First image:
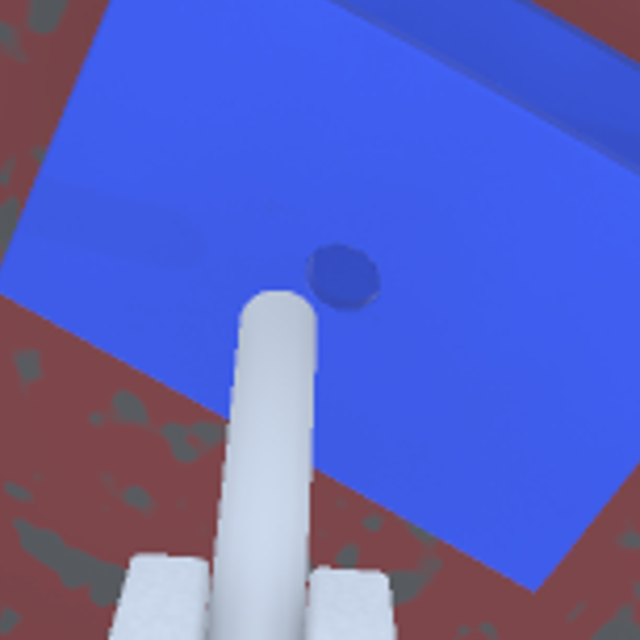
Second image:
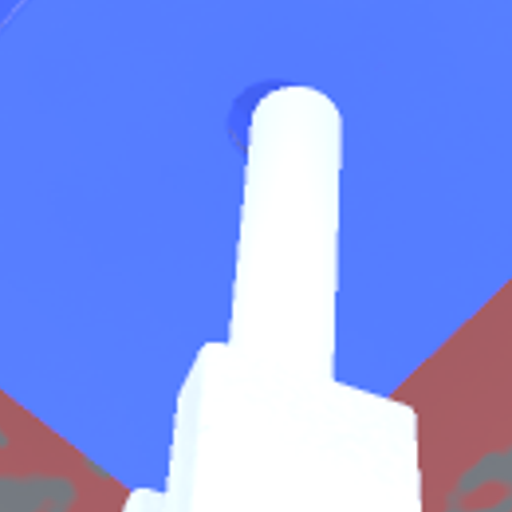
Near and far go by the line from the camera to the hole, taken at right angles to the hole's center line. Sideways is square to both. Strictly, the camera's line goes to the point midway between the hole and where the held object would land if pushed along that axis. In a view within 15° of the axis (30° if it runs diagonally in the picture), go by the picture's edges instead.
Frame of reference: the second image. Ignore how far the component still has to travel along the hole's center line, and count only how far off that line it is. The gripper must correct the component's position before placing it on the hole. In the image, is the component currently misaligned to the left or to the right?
To the right
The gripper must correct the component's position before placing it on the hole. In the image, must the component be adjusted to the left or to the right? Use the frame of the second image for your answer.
To the left
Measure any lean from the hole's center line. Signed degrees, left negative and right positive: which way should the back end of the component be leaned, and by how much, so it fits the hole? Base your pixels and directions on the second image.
+6°
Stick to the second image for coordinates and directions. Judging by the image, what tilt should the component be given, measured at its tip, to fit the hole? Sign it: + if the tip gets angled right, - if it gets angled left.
-6°
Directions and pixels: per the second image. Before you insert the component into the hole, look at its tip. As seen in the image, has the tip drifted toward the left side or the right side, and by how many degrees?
The right side, 6 degrees
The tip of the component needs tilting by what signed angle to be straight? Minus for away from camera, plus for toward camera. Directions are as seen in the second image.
-12°
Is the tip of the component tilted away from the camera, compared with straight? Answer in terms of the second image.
No
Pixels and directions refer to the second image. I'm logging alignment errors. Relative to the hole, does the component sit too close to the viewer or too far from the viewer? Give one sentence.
It sits too close to the viewer.
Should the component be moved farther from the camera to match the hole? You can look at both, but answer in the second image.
Yes
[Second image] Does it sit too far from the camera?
No.
